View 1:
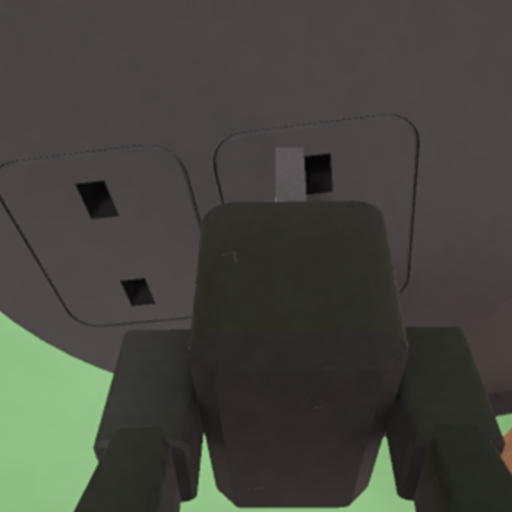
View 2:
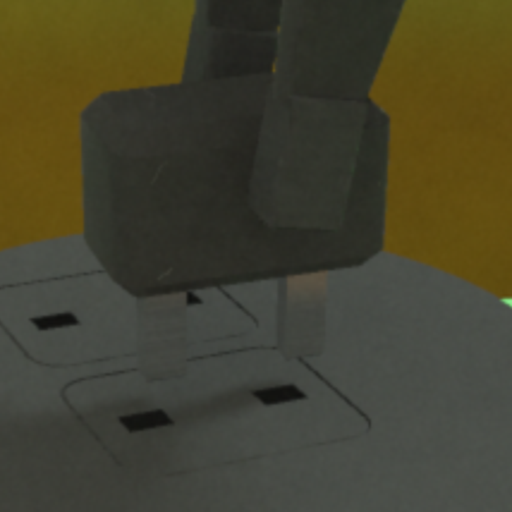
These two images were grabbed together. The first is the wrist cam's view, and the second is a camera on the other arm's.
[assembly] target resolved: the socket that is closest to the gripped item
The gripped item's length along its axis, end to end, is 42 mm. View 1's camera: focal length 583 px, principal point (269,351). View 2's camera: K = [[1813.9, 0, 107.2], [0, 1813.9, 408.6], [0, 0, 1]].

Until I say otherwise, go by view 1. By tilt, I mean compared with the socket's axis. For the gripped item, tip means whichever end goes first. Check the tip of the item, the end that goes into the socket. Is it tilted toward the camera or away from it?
Toward the camera

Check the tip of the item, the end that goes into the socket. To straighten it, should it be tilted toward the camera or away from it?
Away from it

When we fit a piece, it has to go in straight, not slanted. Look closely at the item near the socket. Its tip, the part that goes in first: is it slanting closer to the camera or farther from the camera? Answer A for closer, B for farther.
A

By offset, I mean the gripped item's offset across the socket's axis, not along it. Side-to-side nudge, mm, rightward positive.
5 mm

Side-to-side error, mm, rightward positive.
-5 mm

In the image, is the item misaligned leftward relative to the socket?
Yes

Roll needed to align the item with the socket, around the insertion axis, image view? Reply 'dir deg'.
ccw 6.8

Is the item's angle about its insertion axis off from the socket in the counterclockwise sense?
No.

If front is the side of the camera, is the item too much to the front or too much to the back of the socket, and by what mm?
Too much to the front, 5 mm.
